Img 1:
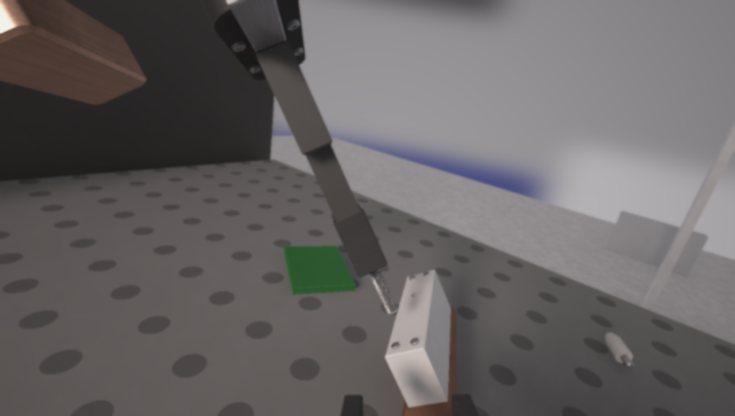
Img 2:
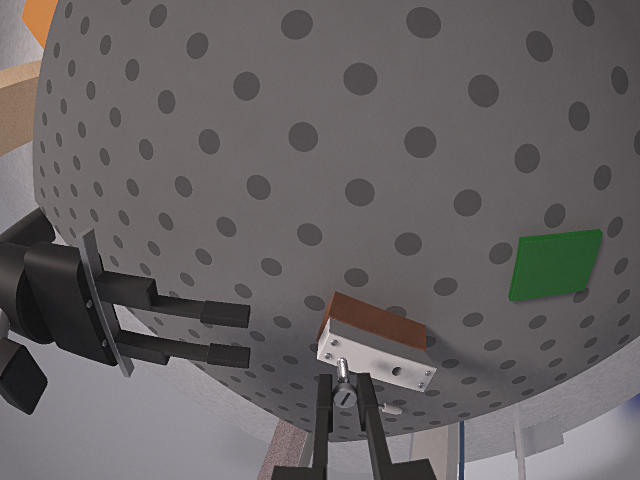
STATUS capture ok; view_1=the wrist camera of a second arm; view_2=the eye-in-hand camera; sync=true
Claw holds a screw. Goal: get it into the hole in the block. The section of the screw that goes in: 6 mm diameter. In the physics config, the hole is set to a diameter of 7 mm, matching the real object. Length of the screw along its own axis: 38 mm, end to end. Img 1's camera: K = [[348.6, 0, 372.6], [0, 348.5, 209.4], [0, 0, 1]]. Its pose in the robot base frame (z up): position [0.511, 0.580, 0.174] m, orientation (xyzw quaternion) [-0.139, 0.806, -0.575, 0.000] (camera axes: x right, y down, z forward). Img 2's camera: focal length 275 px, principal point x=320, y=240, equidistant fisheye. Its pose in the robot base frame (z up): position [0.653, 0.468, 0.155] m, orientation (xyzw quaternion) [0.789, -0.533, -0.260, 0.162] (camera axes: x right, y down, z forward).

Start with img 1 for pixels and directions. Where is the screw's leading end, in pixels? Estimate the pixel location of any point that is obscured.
x=392, y=310

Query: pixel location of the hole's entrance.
x=416, y=293

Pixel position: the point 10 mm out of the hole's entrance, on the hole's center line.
x=410, y=279

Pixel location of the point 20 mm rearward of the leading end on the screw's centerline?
x=376, y=276

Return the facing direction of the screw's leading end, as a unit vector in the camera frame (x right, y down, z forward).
[0.39, 0.90, 0.20]

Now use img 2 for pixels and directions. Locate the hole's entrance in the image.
x=397, y=371

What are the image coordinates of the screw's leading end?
x=342, y=361

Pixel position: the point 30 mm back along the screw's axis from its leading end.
x=344, y=389

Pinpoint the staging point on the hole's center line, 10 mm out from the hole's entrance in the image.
x=400, y=378

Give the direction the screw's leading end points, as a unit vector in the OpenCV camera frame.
[0.04, -0.03, 1.00]

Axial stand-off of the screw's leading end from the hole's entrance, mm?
15.7 mm

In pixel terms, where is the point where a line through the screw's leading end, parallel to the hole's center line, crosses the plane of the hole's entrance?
x=341, y=350

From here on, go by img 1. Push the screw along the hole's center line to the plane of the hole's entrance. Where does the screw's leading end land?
x=404, y=337

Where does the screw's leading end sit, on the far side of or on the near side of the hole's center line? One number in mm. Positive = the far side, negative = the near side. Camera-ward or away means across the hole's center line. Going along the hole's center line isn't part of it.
-37.8

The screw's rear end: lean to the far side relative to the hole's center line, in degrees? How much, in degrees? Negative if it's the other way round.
0.0

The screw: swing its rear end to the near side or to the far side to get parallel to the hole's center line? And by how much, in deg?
0.0 deg

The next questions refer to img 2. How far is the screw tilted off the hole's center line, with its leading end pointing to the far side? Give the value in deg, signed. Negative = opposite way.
0.0
